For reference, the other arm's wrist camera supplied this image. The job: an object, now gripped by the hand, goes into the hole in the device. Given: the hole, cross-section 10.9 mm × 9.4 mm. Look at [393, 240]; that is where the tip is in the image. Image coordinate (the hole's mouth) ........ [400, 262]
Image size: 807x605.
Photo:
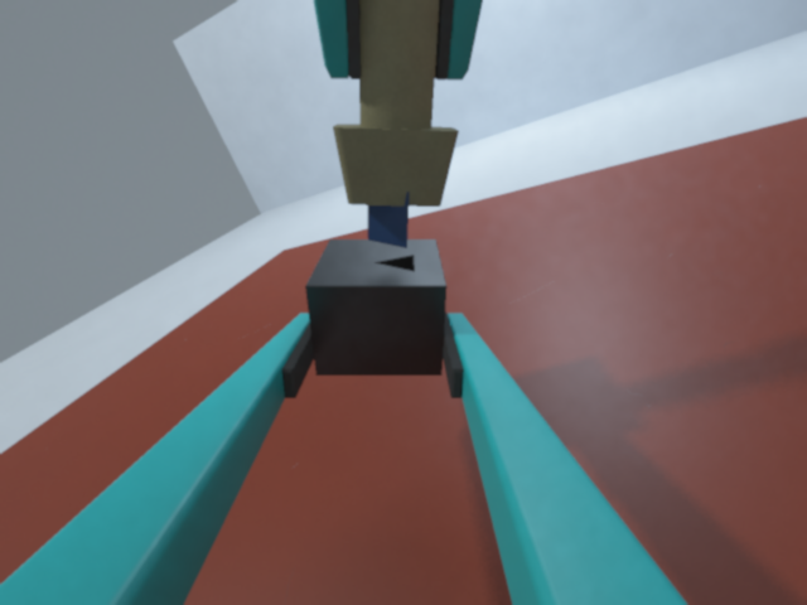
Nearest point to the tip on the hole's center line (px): [400, 237]
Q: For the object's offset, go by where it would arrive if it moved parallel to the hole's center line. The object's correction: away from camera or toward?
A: Away from the camera.
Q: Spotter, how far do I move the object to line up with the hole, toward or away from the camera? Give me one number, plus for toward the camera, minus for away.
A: -3 mm
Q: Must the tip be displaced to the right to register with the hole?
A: Yes
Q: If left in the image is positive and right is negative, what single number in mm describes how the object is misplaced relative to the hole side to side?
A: +2 mm
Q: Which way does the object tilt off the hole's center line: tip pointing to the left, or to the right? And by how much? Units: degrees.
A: Left, 2°
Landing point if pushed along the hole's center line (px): [393, 266]
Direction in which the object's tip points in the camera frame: [-0.03, 0.89, 0.46]
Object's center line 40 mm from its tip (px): [397, 32]
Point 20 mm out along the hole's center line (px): [400, 177]
